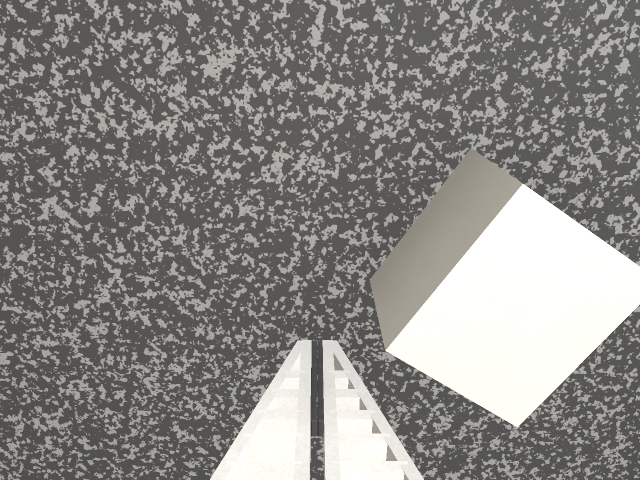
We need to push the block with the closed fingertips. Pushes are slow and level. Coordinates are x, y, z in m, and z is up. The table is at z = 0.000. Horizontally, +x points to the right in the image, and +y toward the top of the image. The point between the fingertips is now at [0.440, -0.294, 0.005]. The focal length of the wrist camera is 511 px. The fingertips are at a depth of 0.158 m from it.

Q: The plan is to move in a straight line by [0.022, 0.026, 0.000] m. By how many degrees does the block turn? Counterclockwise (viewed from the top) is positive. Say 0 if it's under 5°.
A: -13

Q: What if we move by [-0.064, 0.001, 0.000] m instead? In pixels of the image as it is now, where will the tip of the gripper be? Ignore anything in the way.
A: [109, 345]
